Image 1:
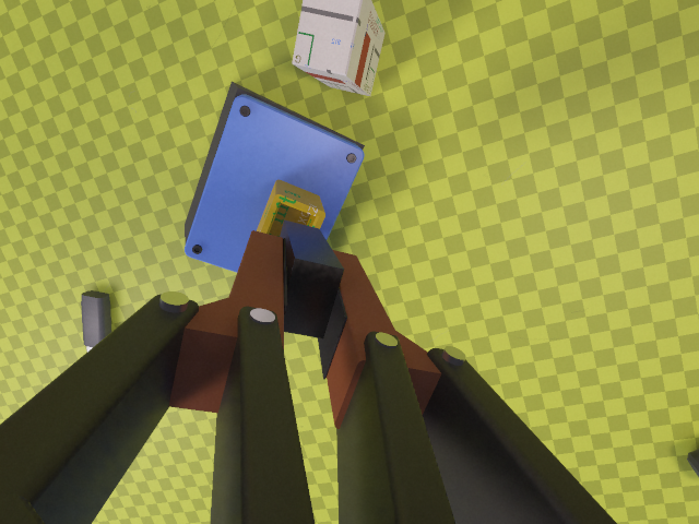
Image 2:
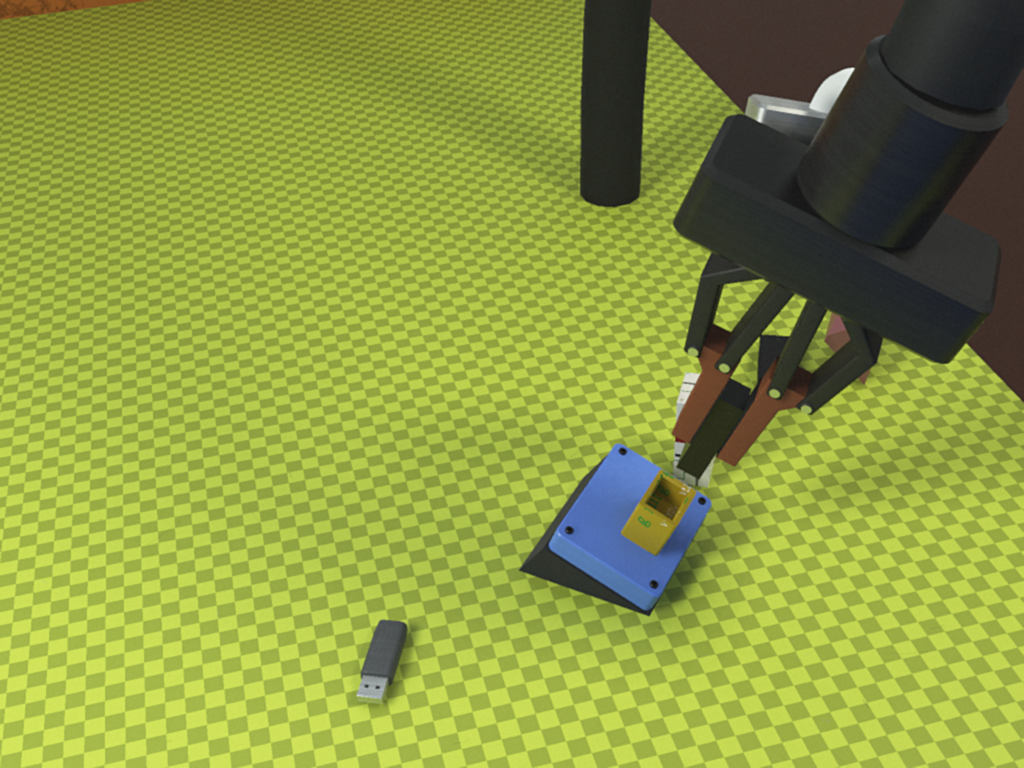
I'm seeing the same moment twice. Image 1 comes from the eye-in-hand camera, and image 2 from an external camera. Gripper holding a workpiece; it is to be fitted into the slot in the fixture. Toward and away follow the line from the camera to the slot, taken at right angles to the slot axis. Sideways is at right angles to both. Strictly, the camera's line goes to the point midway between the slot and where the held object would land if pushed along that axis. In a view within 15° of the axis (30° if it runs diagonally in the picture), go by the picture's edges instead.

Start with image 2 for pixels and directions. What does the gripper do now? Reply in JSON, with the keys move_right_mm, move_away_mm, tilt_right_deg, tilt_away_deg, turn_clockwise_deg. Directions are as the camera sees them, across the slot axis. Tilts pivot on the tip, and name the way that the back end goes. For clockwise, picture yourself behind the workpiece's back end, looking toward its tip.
{"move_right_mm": -0.2, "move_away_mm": -3.6, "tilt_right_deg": 0, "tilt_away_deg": -7, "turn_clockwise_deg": 7}
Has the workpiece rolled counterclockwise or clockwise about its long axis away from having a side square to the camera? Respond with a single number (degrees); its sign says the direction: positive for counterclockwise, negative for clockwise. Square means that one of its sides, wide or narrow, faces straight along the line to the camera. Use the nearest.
7.8
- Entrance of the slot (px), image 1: (288, 234)
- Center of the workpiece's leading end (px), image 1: (294, 250)
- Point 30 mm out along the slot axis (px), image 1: (290, 264)
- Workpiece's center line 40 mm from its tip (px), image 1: (307, 291)
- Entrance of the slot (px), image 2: (668, 497)
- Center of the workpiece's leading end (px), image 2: (691, 462)
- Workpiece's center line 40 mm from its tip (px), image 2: (729, 403)
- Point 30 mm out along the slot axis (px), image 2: (692, 460)
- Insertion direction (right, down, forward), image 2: [-0.28, 0.65, 0.71]
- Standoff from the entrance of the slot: 25.4 mm
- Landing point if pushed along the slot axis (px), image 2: (671, 493)
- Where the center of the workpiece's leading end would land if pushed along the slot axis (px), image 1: (292, 226)
